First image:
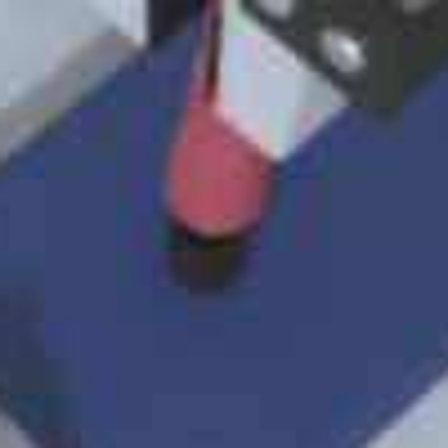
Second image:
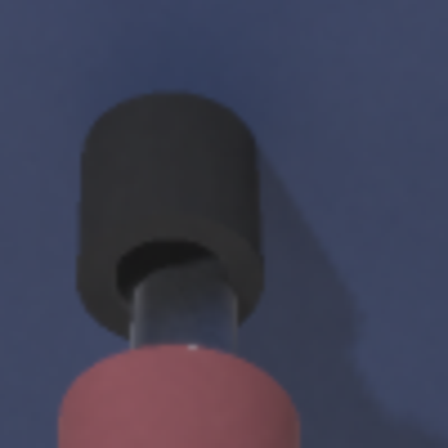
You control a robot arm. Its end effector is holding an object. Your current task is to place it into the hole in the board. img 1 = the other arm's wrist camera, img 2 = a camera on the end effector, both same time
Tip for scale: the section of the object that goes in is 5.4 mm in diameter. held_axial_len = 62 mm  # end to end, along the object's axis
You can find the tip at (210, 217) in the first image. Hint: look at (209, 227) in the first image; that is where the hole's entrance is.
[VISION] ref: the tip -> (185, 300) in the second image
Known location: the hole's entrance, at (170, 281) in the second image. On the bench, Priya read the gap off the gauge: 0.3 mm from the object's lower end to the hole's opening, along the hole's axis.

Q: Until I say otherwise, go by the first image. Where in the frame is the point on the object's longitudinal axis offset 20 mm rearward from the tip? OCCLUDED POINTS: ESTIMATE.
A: (225, 135)
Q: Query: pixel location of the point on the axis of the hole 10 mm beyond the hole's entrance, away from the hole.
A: (212, 187)
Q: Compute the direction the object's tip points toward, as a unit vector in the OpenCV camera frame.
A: [-0.02, 0.47, 0.88]
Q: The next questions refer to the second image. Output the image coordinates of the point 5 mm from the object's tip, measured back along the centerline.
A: (181, 384)
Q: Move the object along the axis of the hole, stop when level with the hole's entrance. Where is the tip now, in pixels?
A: (185, 295)
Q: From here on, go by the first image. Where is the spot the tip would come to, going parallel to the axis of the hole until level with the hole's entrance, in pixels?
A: (210, 218)
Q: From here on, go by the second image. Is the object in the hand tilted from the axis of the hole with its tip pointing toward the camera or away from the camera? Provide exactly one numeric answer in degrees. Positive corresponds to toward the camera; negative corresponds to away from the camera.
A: 1
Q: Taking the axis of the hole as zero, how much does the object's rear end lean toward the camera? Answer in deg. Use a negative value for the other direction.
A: -1
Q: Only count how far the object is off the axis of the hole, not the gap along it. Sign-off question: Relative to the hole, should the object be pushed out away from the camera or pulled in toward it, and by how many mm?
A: In toward the camera, 1.0 mm
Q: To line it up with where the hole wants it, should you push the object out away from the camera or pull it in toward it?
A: Pull in
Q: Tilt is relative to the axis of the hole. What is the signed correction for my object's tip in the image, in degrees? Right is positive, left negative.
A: -3°
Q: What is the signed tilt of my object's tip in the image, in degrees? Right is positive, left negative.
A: 3°
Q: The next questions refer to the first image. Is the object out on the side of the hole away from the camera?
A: Yes
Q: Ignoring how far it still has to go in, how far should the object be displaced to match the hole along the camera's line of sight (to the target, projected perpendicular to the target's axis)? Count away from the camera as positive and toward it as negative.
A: -1.3 mm
